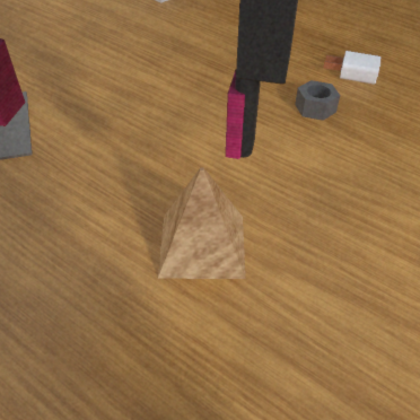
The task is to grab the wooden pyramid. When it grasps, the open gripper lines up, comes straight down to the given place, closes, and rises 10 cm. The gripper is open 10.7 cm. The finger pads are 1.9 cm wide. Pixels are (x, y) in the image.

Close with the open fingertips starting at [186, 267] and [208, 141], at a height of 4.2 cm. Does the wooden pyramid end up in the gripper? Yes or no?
Yes
